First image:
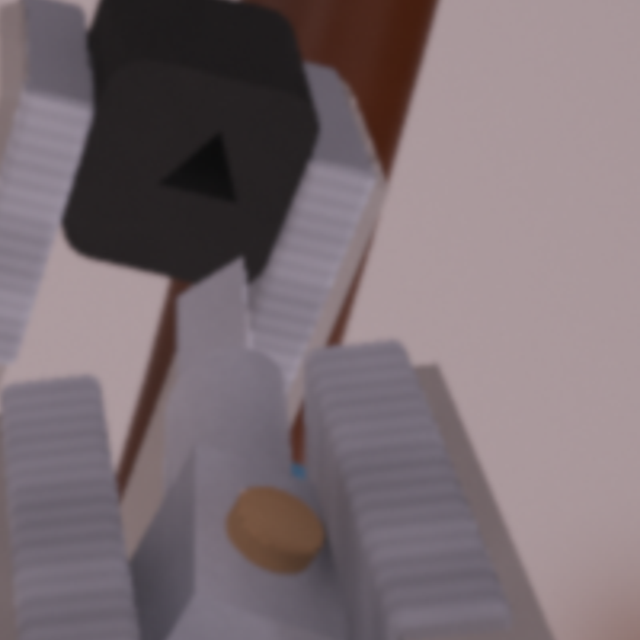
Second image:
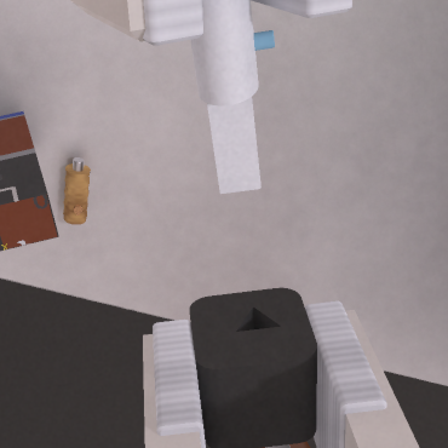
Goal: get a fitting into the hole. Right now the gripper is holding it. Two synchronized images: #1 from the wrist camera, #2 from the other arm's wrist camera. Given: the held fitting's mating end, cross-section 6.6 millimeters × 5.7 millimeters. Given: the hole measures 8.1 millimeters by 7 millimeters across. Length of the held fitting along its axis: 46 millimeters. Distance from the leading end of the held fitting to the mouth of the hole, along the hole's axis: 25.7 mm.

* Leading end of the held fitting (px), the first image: (223, 290)
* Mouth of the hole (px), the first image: (205, 173)
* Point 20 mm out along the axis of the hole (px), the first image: (223, 282)
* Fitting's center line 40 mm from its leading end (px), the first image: (229, 617)
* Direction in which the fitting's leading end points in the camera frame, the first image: [0.09, -0.62, 0.78]
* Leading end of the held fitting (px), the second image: (240, 185)
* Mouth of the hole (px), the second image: (256, 321)
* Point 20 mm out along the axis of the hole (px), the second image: (251, 223)
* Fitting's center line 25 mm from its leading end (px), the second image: (220, 27)
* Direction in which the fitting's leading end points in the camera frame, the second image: [0.16, 0.75, 0.65]
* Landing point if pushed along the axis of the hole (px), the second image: (248, 314)
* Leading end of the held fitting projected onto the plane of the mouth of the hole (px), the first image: (200, 148)

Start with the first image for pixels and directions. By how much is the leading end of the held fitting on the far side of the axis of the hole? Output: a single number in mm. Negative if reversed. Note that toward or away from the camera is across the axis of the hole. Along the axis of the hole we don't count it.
-3

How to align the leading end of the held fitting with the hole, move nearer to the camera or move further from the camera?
Further

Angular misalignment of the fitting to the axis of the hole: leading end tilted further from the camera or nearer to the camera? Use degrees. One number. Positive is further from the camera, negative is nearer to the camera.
-1

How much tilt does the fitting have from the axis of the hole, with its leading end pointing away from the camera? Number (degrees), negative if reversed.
-1

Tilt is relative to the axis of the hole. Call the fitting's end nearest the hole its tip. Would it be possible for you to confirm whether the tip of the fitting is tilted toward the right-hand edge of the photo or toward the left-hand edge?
It is tilted toward the right-hand edge.

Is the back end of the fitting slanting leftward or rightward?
It slants leftward.

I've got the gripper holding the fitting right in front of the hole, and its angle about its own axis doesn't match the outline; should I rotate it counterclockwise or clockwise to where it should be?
Rotate it 5° counterclockwise.

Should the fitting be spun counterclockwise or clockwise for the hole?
Counterclockwise
